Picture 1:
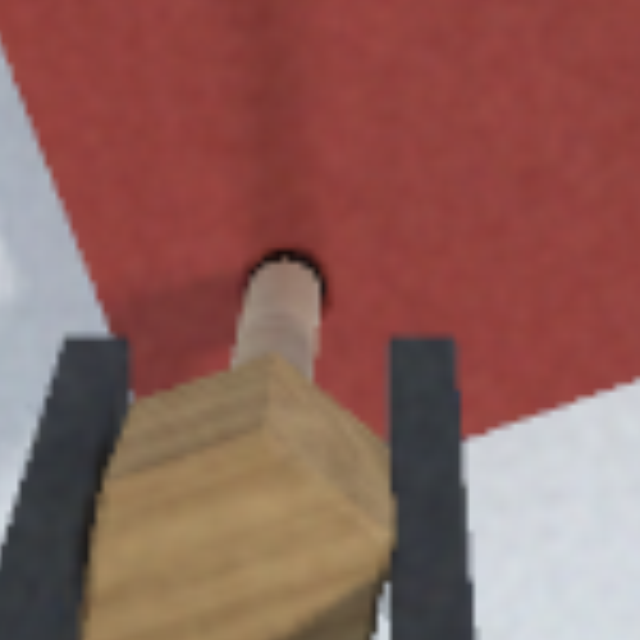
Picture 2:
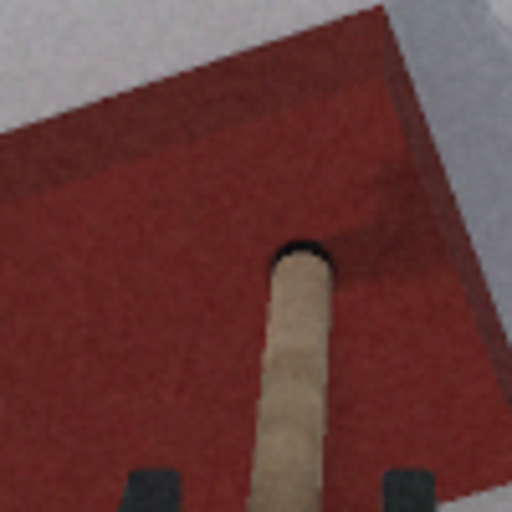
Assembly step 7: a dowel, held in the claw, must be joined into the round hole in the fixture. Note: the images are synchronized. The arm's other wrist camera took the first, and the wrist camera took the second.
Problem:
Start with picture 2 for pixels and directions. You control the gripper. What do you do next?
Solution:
It's lined up and straight, so push it straight in.
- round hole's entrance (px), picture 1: (285,289)
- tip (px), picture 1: (284,295)
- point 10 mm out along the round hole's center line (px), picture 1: (281,316)
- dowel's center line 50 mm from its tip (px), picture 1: (254,470)
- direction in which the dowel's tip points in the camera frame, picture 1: [0.00, -0.17, 0.99]
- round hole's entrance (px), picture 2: (302,272)
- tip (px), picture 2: (302,277)
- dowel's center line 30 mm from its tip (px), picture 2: (289,438)
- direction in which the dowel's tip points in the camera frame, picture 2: [0.00, -0.49, 0.87]
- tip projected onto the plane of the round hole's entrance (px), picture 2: (302,271)
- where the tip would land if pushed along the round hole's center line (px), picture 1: (285,292)
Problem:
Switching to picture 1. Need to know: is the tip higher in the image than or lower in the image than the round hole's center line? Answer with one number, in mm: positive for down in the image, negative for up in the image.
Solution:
0.2
